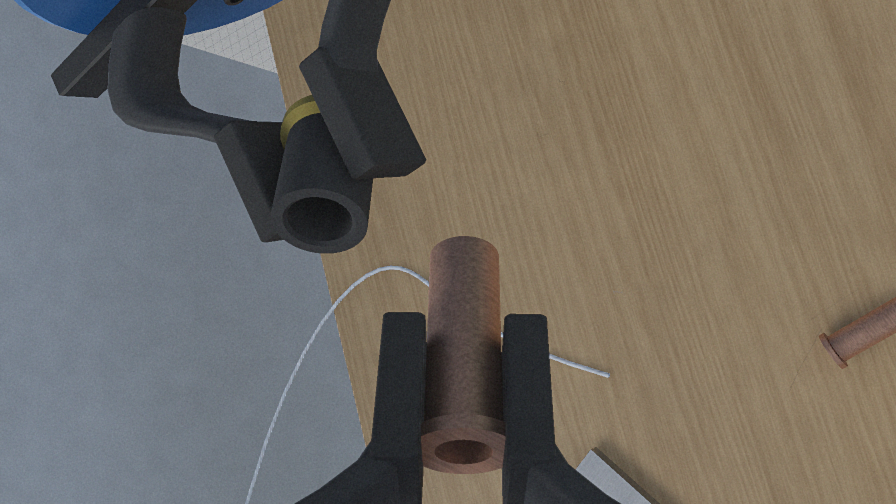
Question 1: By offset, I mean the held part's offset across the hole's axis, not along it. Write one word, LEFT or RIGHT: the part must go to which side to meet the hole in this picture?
LEFT
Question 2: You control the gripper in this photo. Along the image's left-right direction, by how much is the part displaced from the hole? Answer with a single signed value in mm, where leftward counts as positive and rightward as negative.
-25 mm
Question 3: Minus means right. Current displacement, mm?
-25 mm
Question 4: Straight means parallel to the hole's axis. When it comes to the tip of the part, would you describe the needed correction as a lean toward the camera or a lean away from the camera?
Away
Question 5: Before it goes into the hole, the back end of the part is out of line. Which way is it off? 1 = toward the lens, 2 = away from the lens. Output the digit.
2
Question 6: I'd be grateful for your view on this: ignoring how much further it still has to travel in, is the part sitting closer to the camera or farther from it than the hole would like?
closer
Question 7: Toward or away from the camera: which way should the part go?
Away from the camera
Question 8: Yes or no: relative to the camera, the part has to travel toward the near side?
No
